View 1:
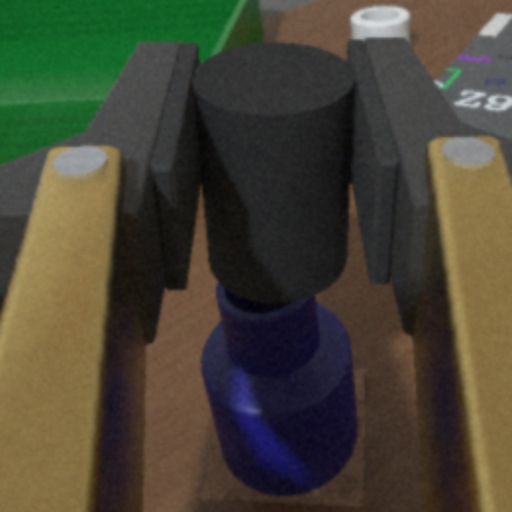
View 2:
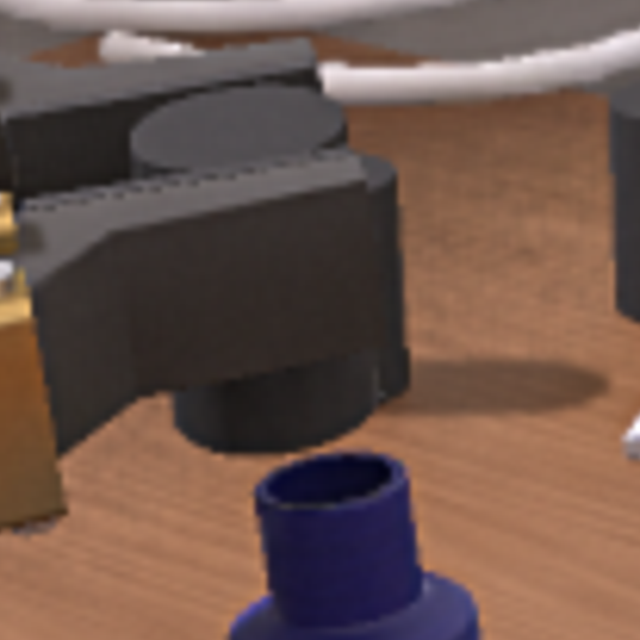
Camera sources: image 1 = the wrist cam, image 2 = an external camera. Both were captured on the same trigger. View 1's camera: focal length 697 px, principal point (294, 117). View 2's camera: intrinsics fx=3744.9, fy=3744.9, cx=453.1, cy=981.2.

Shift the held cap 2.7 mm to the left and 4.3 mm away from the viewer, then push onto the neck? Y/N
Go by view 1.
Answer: No. Tilt the held cap's tail end 6 deg to the left, pivoting on its leading end. Then make that move, and slide it straight on.

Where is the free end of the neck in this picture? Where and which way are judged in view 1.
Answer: (264, 283)

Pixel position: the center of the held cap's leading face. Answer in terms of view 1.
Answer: (277, 254)

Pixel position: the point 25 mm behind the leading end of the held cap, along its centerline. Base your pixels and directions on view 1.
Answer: (274, 96)

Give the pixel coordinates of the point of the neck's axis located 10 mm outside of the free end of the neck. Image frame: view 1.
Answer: (255, 232)

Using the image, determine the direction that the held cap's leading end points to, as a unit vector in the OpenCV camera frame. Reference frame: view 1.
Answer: [0.01, 0.87, 0.50]

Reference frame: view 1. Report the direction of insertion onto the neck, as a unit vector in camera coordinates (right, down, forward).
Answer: [0.10, 0.86, 0.50]

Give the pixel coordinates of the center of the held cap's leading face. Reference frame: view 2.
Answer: (277, 409)

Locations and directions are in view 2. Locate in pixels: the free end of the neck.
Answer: (329, 480)

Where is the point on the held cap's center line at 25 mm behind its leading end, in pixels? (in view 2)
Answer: (241, 158)

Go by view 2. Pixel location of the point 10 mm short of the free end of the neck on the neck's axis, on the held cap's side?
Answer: (314, 381)

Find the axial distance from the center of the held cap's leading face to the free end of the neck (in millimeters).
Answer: 9.0 mm

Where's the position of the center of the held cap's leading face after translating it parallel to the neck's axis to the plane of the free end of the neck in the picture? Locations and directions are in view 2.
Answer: (292, 499)

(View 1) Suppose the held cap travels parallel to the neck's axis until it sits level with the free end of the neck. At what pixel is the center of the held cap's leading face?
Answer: (285, 300)

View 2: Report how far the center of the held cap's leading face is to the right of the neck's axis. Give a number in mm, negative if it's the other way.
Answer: -3.8

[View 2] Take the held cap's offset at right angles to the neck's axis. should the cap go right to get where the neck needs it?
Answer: yes
